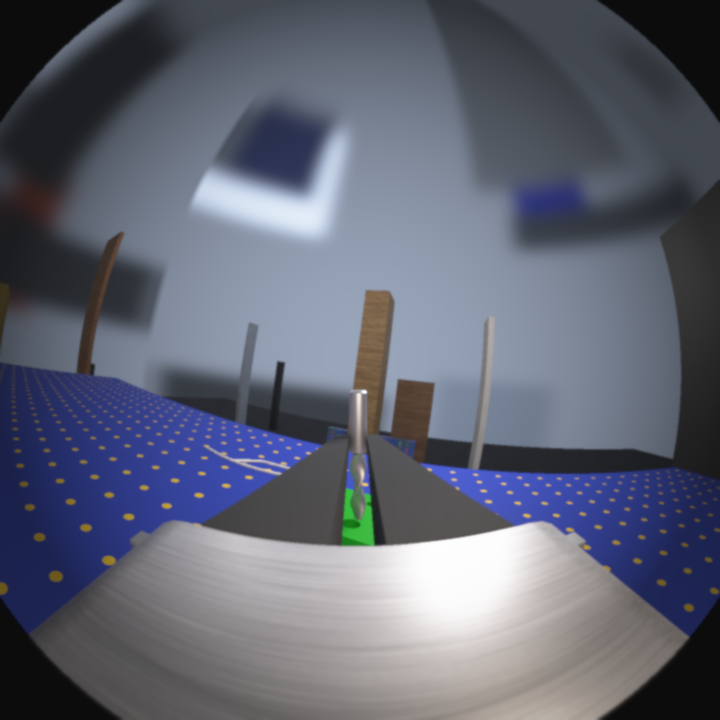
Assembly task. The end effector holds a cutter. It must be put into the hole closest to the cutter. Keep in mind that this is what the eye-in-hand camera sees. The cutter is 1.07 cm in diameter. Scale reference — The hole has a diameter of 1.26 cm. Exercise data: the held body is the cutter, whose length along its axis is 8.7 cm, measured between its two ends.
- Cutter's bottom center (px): (357, 516)
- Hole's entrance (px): (350, 523)
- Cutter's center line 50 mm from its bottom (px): (358, 449)
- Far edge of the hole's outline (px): (351, 519)
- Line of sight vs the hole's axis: 60°
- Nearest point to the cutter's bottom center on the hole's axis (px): (351, 519)
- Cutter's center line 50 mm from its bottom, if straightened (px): (367, 448)
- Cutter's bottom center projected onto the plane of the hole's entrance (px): (357, 520)

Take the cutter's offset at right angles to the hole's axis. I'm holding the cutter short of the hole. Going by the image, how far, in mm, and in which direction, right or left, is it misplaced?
4 mm, right

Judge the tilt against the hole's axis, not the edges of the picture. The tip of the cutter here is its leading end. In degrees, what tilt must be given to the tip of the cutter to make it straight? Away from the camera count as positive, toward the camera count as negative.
-5°

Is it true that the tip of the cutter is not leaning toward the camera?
Yes

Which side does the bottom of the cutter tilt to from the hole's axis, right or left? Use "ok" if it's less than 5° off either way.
Right

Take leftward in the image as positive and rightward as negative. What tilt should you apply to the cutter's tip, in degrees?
7°

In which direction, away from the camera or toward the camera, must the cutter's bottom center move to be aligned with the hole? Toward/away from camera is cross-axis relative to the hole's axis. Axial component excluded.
Toward

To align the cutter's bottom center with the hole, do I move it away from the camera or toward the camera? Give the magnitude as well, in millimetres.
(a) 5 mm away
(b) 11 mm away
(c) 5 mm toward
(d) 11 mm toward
c
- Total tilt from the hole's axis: 9°
